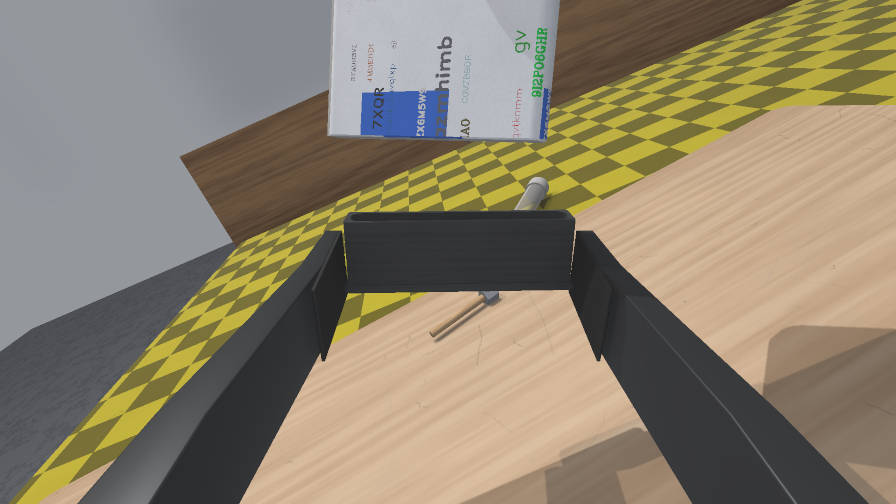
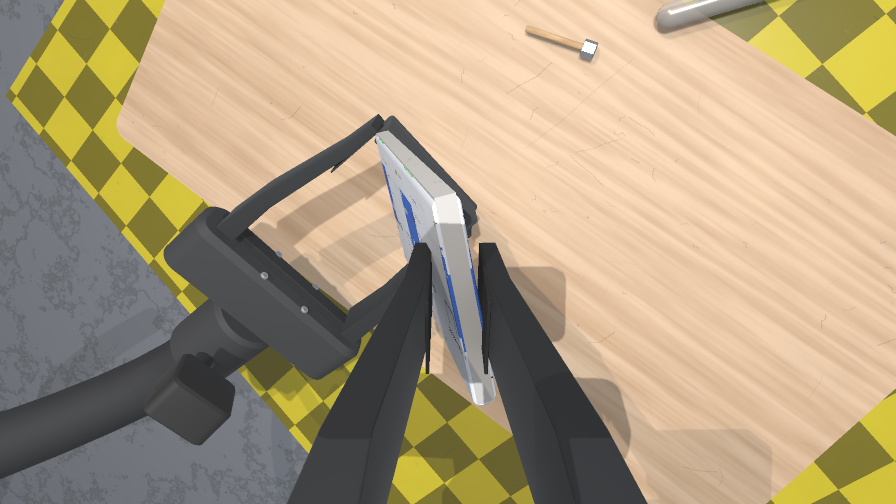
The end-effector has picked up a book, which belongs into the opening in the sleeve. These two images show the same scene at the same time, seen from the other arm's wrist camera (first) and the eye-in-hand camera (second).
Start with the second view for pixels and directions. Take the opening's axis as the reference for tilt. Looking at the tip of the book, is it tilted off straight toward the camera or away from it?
Away
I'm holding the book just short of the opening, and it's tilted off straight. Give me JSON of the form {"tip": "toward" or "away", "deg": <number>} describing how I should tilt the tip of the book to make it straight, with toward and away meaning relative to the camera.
{"tip": "toward", "deg": 7}
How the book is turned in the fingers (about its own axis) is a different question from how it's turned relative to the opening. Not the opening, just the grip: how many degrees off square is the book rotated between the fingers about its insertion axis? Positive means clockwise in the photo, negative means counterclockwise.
-11°
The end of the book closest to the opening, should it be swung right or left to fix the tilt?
It should be swung right.
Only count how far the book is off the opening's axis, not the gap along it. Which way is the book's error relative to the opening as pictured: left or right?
Left
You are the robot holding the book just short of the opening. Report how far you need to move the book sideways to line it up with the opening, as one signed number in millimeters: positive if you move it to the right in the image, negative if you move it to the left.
+15 mm
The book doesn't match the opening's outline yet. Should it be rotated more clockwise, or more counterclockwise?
It should be rotated more counterclockwise.
